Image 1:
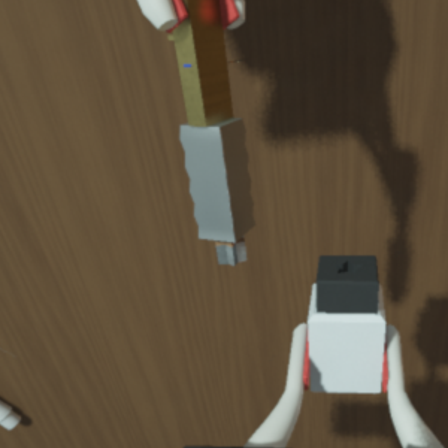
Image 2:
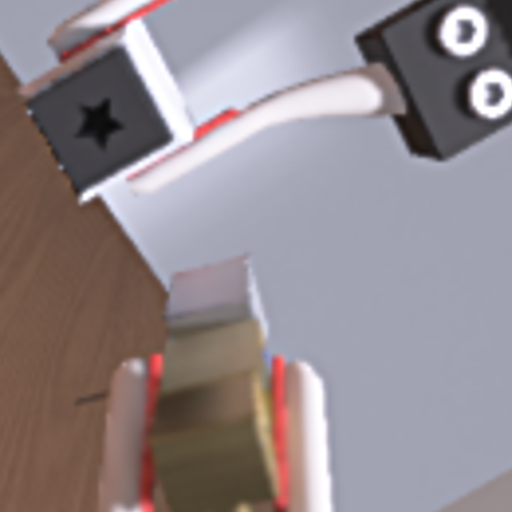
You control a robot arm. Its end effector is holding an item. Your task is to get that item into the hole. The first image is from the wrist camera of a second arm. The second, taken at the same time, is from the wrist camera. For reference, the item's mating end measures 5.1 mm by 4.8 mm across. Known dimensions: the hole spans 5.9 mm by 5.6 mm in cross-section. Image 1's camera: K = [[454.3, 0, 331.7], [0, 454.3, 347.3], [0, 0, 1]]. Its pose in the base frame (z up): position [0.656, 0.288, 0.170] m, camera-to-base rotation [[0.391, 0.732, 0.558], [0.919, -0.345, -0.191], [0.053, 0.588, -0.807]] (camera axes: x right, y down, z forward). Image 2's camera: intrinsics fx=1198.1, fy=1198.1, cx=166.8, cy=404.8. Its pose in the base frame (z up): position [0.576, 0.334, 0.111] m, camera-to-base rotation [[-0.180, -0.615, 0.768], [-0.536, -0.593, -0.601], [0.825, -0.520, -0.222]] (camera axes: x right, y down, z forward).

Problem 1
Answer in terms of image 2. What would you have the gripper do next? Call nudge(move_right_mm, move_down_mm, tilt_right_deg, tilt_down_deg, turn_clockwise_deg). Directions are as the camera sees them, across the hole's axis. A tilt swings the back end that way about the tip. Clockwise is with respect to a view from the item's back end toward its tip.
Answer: nudge(-13.1, -16.6, 0, 0, -14)
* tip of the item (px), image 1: (232,260)
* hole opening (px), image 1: (347,267)
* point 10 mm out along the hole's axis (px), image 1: (348,215)
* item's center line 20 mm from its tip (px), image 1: (215,141)
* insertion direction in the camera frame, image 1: [0.00, 0.81, 0.59]
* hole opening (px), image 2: (97,123)
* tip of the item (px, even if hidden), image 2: (218,282)
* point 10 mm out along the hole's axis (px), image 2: (87,135)
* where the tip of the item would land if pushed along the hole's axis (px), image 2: (218,277)
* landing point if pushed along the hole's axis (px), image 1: (234,274)
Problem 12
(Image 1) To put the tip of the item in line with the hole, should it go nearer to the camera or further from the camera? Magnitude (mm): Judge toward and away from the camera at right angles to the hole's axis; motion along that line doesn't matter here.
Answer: 0 mm
